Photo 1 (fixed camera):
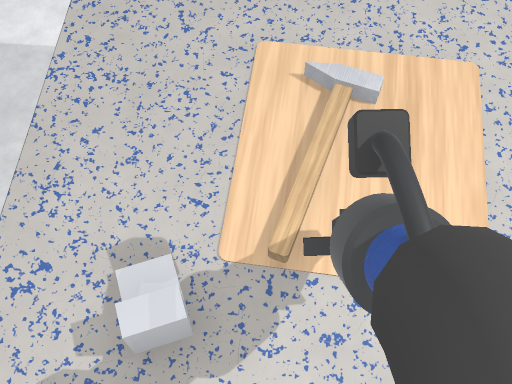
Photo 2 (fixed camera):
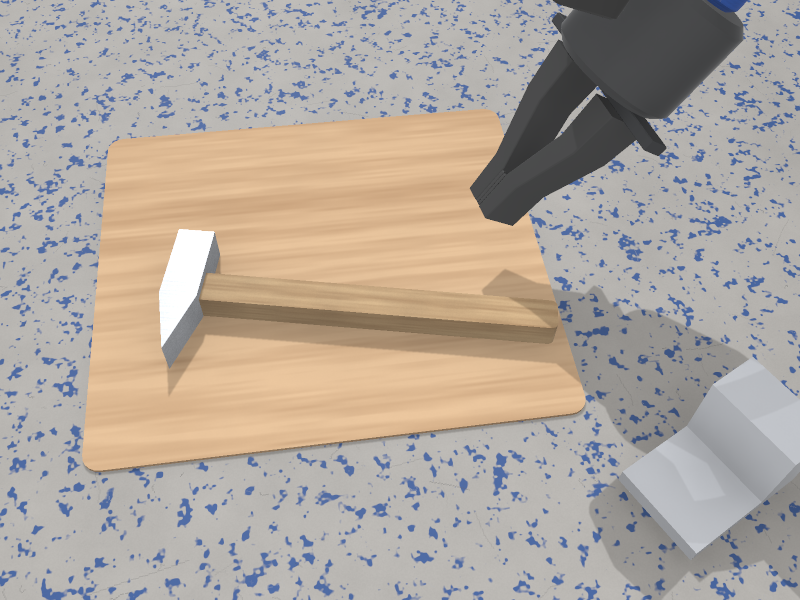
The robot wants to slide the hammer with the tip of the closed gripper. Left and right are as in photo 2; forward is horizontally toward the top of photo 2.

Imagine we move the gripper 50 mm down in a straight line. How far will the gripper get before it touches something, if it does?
About 35 mm
